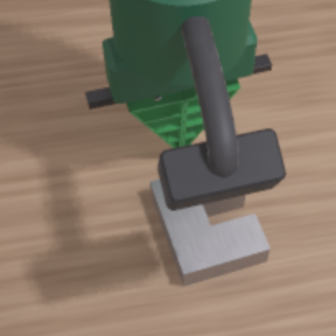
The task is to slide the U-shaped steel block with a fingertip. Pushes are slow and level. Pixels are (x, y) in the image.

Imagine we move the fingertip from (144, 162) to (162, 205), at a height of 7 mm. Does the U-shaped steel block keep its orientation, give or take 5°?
No.
